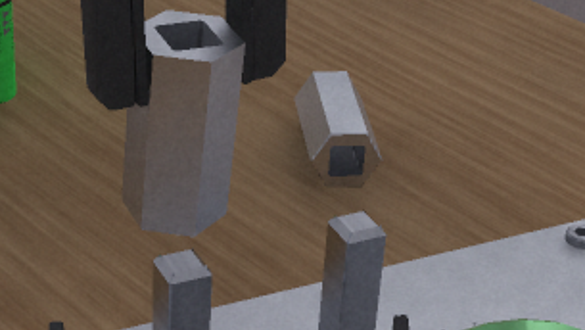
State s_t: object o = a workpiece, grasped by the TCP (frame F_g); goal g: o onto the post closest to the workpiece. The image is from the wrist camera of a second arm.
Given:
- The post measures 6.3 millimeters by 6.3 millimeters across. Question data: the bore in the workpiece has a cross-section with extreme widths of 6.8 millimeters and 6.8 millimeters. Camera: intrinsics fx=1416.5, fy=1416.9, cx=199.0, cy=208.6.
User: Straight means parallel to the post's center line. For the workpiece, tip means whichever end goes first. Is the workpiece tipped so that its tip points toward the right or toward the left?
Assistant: Its tip points toward the left.

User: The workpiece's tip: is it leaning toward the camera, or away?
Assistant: away

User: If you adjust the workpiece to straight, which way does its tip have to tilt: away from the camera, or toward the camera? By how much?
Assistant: Toward the camera, 2 degrees

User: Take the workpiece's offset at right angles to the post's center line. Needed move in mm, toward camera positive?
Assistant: 1 mm

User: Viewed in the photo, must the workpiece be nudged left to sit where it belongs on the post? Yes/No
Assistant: No

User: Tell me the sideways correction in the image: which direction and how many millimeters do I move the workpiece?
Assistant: Right, 1 mm

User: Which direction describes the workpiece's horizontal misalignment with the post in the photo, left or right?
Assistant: Left
